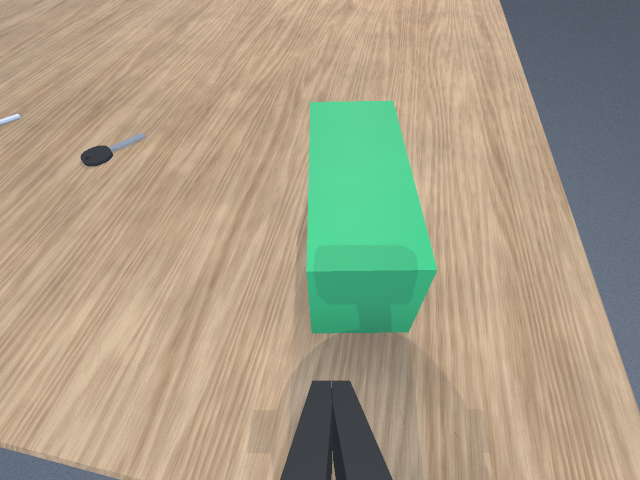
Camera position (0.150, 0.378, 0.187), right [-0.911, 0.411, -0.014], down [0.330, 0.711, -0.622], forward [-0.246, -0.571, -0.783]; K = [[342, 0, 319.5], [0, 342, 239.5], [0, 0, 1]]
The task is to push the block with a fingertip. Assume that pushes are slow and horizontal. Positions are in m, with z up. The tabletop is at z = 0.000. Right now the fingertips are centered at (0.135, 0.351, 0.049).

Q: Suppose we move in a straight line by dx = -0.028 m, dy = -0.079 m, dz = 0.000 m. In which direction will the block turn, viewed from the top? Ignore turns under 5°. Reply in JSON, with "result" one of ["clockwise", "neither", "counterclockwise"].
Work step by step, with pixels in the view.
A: The push goes from (331, 405) to (315, 232).
In the view, it goes mostly up.
The center of mass is at (355, 208). Projected to the push's height, it's at (357, 188).
The push's line passes left of the center of mass.
Pushing up, left of the center of mass, turns it clockwise.
Answer: {"result": "clockwise"}

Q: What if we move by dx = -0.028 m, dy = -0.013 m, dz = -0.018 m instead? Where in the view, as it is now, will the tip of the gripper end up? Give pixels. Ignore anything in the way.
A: (374, 359)

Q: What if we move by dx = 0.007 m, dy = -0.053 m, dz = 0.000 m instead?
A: (267, 296)

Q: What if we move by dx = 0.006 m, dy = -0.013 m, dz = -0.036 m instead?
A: (306, 403)

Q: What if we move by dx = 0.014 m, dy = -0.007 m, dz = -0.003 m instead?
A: (290, 405)

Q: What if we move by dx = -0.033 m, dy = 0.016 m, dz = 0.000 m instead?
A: (432, 408)

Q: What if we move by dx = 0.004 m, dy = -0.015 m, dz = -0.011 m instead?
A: (307, 380)

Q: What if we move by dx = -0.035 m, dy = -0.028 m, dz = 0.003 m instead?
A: (377, 305)
